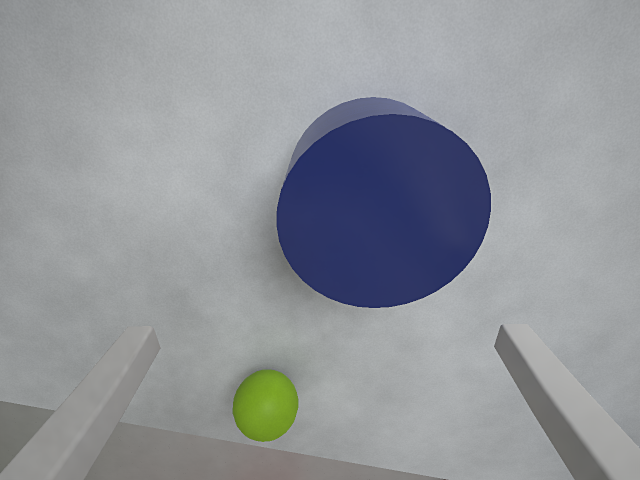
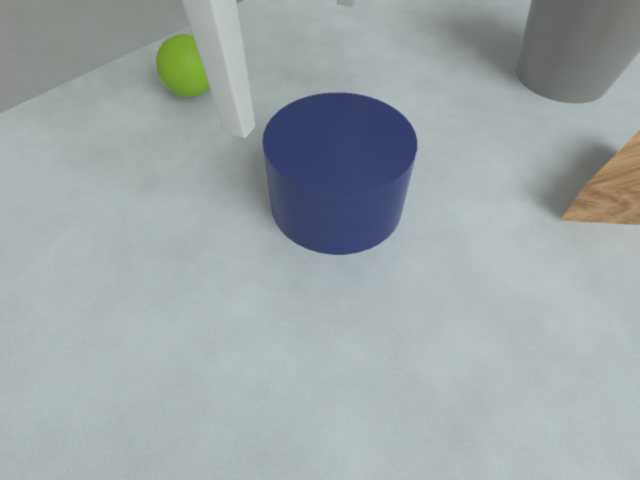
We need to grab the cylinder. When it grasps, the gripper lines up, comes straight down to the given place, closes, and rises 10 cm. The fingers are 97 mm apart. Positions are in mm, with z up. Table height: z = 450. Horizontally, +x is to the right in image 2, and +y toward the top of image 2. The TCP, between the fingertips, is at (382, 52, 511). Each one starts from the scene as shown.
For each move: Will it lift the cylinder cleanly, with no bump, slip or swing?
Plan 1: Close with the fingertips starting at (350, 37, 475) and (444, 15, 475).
Yes
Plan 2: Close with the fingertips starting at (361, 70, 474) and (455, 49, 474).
No
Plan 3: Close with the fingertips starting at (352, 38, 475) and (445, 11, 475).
Yes
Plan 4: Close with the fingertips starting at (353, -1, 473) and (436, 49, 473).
Yes
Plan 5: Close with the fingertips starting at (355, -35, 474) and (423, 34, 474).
No
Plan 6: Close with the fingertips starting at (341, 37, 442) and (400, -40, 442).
No
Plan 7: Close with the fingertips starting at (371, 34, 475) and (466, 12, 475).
No
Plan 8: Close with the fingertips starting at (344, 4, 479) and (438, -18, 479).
No
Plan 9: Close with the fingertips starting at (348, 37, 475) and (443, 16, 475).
Yes
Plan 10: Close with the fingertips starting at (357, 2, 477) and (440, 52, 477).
Yes
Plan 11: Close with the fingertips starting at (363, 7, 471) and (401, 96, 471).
No
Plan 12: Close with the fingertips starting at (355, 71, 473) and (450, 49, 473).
No
